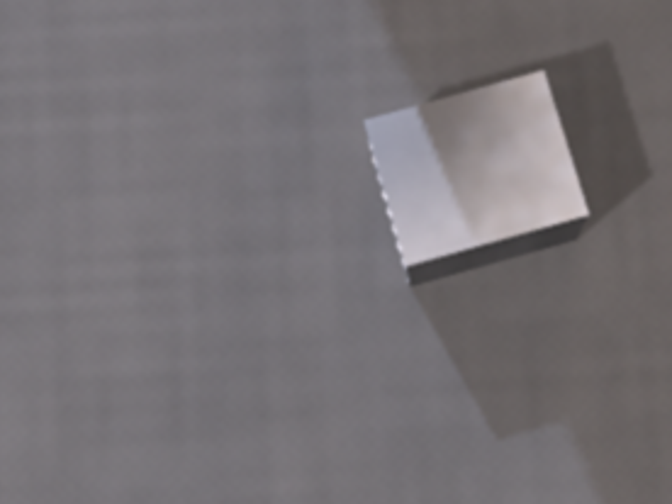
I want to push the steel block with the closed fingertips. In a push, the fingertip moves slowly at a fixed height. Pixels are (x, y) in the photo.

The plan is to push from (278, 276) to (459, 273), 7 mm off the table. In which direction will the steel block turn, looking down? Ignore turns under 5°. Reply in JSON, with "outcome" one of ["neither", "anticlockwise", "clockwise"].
{"outcome": "anticlockwise"}
